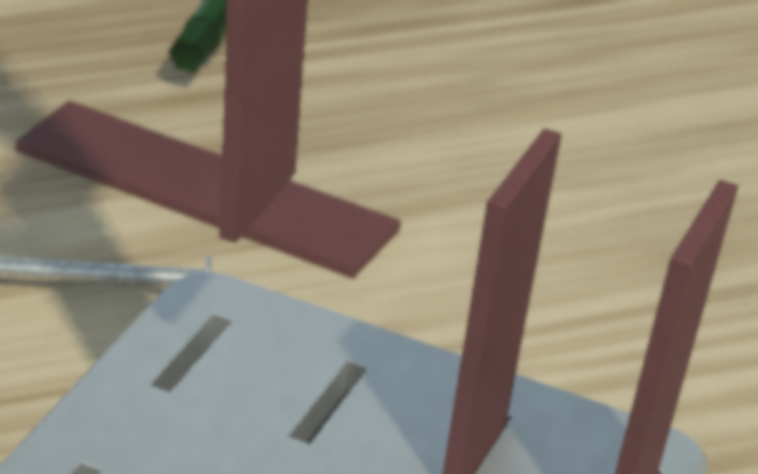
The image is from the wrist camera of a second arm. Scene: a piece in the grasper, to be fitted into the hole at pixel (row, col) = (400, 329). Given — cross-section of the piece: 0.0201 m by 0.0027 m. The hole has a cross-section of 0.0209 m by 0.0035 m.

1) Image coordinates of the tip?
(258, 206)
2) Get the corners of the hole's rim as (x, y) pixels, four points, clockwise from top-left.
(348, 360), (368, 367), (309, 443), (289, 435)
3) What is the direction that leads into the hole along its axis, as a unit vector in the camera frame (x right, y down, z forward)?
[-0.02, 0.69, 0.73]
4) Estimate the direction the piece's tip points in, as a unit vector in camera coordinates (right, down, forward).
[-0.02, 0.69, 0.73]
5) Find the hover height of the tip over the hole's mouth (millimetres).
30.5 mm
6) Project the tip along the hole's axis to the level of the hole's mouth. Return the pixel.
(249, 371)
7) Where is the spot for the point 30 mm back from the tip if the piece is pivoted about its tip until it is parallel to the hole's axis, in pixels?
(268, 14)
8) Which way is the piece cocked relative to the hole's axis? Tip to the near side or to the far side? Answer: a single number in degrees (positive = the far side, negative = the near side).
0
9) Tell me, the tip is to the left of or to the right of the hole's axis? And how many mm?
left, 12.8 mm
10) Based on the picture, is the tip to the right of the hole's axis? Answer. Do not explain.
no
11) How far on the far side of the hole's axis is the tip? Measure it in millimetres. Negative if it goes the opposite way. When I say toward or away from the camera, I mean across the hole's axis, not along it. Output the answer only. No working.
5.8
